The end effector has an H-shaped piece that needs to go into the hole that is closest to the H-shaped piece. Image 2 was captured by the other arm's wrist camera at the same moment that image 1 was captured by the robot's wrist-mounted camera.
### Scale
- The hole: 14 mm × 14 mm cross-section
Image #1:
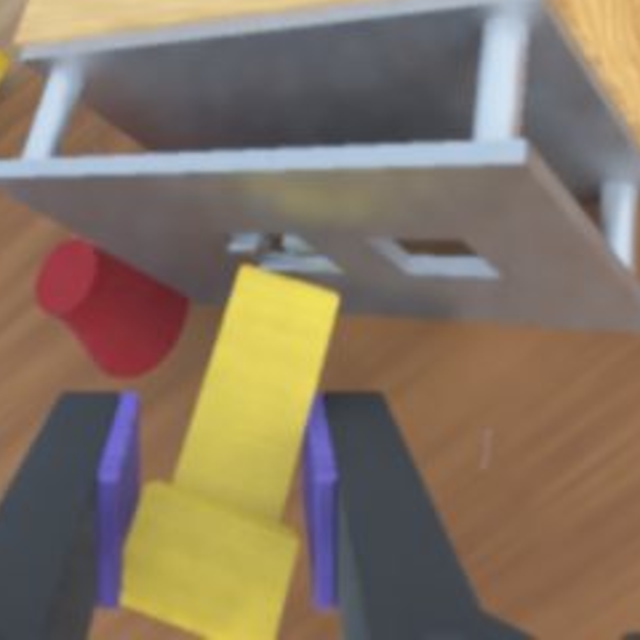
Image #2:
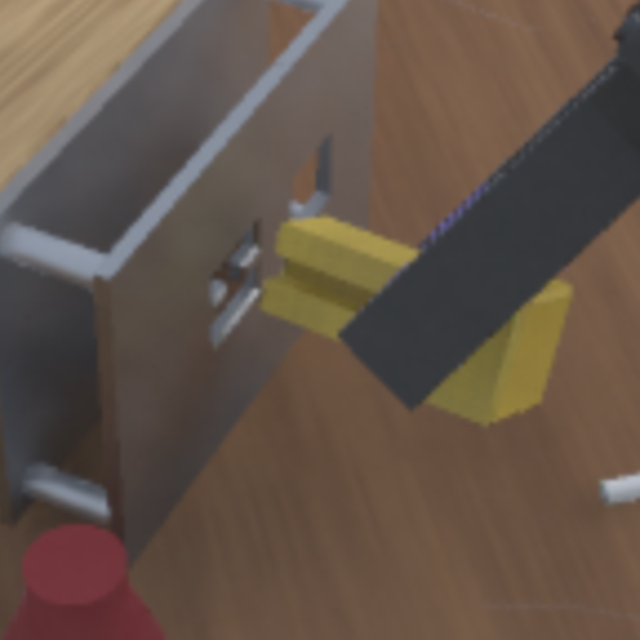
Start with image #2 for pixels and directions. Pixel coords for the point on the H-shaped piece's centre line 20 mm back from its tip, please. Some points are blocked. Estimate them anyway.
(405, 305)
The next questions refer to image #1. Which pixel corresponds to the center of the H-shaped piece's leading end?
(289, 289)
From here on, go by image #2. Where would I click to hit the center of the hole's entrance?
(236, 284)
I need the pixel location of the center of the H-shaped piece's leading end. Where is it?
(289, 260)
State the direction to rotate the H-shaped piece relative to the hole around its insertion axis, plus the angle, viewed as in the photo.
counterclockwise, 32°
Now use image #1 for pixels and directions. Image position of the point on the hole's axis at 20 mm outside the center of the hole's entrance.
(246, 396)
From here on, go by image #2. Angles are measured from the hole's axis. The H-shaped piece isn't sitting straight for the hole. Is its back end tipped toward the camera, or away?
Toward
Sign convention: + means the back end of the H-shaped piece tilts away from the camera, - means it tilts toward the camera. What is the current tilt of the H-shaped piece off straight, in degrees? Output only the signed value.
-5
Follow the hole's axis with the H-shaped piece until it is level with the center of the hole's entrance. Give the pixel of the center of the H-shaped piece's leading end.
(253, 248)
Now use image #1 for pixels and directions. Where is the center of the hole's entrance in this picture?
(275, 253)
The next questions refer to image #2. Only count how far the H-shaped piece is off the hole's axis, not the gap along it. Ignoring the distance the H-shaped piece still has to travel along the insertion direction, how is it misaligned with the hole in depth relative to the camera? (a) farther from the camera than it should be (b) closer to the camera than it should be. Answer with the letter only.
a
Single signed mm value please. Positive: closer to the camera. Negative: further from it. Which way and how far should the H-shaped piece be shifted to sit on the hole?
2
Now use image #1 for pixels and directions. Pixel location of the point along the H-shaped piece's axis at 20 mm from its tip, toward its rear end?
(246, 440)
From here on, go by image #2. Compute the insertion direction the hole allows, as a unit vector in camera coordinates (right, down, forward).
[-0.91, -0.29, 0.30]
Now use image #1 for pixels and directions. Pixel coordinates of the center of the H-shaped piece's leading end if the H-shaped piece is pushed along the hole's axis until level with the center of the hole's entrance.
(297, 247)
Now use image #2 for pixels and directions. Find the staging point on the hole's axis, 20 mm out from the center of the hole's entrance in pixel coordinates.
(357, 326)
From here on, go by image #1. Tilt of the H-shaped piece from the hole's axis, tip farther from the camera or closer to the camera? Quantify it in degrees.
1 degree closer
